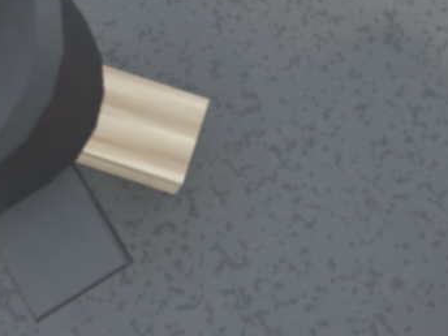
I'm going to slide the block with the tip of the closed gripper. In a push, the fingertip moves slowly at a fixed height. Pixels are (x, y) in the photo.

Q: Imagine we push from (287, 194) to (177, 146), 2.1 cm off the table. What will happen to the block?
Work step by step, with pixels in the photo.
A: In the photo, it goes mostly left.
The center of mass is at (126, 128).
The push's line passes through the center of mass.
Pushing left, through the center of mass, slides it with almost no turn.
Answer: It slides along with almost no turn.
